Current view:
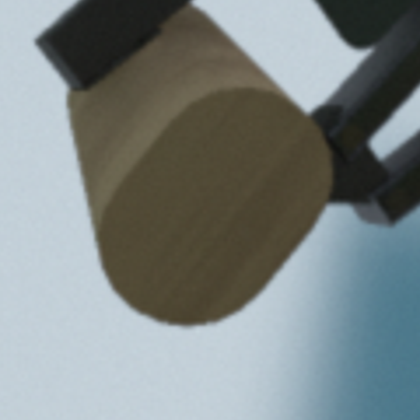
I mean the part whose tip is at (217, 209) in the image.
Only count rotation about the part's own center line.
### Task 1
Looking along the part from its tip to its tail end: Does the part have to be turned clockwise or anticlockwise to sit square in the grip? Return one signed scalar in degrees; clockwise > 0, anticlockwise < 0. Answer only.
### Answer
15
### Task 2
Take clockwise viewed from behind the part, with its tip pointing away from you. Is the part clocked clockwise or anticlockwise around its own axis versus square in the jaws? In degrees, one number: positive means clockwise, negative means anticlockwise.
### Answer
15
